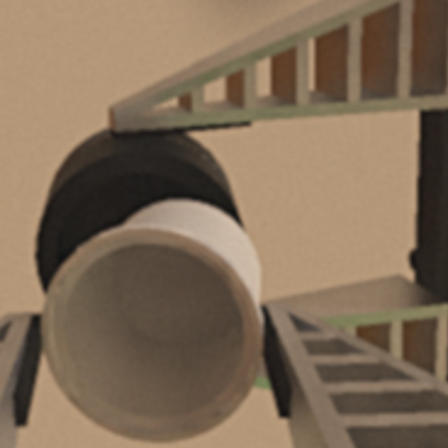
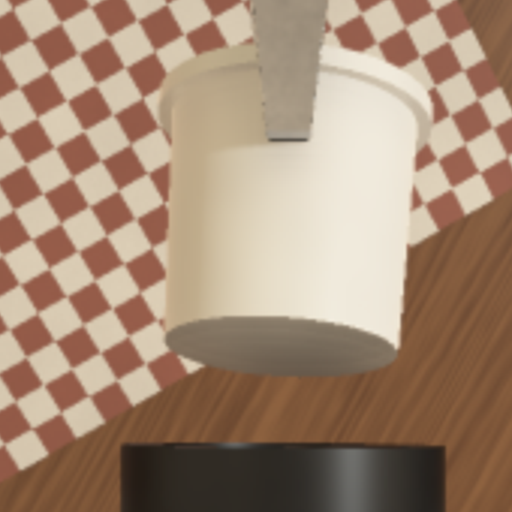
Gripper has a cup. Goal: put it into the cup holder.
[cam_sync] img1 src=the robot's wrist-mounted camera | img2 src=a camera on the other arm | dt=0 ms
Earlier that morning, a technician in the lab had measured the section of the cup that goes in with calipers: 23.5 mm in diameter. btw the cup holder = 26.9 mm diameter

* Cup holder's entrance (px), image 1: (140, 254)
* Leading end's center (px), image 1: (182, 276)
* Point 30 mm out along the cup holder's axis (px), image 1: (141, 328)
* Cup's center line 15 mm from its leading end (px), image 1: (165, 308)
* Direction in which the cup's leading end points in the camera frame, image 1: [0.19, -0.19, 0.96]
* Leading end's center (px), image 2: (280, 349)
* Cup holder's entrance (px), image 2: (283, 444)
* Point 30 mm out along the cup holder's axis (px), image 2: (286, 161)
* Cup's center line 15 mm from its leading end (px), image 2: (289, 208)
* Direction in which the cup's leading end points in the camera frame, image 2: [-0.06, 0.97, -0.24]
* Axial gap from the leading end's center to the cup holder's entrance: 10 mm
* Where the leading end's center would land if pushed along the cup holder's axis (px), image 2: (279, 445)
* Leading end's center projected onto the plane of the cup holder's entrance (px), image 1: (180, 255)
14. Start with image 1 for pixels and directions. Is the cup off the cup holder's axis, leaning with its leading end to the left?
No
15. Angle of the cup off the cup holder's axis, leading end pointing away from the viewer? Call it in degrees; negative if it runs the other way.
3
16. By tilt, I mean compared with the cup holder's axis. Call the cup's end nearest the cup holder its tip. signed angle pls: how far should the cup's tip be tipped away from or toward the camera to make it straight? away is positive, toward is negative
-3°
